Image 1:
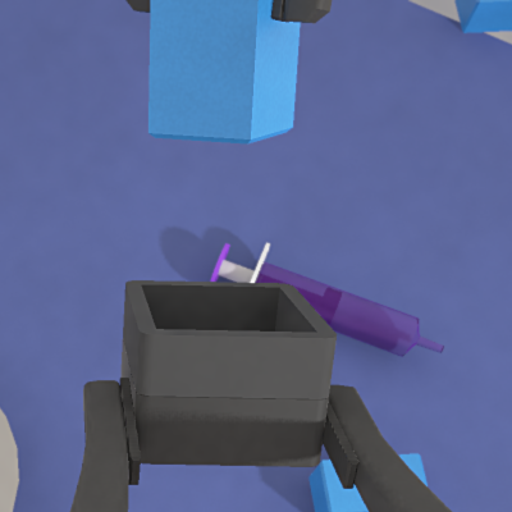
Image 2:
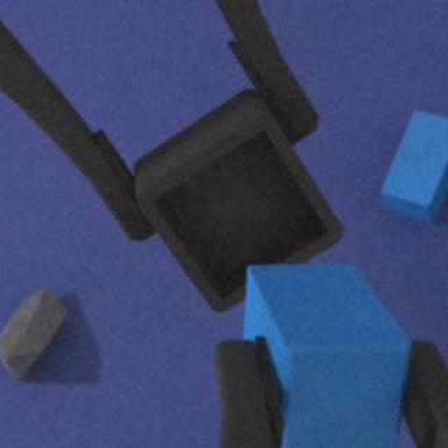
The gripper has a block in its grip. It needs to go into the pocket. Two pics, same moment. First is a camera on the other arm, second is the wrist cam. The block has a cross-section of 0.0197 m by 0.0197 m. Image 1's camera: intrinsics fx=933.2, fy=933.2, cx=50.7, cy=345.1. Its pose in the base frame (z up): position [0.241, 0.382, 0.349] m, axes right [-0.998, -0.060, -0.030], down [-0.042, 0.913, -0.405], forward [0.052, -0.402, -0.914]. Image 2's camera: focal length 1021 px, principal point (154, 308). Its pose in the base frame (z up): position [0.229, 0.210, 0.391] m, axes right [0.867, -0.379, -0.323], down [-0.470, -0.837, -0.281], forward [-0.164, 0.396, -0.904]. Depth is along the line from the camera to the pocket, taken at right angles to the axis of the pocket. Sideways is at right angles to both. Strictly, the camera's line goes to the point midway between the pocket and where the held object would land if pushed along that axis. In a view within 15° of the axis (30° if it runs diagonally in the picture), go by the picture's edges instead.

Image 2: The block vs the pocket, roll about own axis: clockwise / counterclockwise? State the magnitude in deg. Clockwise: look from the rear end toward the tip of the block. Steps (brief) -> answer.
Across its tip, its midline runs from (248, 312) to (341, 310)
Matched to the pocket, that would run from (255, 336) to (335, 285)
So it's rolled about 35° clockwise
So: 35° clockwise
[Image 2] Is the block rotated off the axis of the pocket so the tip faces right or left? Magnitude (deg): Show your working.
Tip at (295, 311)
30 mm back along its center line: (334, 383)
If it were straight, that would be at (328, 387)
The difference has a component of 7.2 px right
At about 6.18 px/mm, that's 7.2 / 6.18 = 1.2 mm
Its rear end leans asin(1.2 / 30) = 2° that way, so its tip points left
So: 2° left
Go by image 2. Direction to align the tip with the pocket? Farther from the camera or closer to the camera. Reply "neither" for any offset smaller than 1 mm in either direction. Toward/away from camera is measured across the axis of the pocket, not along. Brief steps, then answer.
Image 2: tip at (295, 311), pocket at (241, 217)
Image 1: tip at (221, 135), pocket at (222, 306)
Let g be the gap along the axis, d the offset away from image 2's camera, and s the offset to the right in image 2
s ≈ 2.8 mm
In image 2 it looks 20.3 mm out along the axis: 0.36 g + 0.93 d - 0.02 s = 20.3
In image 1 it looks 31.3 mm out along the axis: 0.96 g + 0.29 d - 0.01 s = 31.3
Solving: g = 29.5 mm, d = 10.5 mm
So: Closer
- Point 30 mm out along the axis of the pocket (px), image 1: (237, 140)
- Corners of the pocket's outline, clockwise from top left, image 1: (140, 284), (279, 287), (317, 332), (156, 329)
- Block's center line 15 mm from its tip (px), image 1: (225, 49)
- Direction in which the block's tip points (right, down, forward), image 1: [0.02, 0.94, 0.34]
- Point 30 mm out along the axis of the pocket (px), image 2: (262, 271)
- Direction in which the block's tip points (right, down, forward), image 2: [-0.08, -0.39, 0.92]
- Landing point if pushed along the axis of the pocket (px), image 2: (271, 254)
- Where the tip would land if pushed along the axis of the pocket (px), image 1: (208, 289)
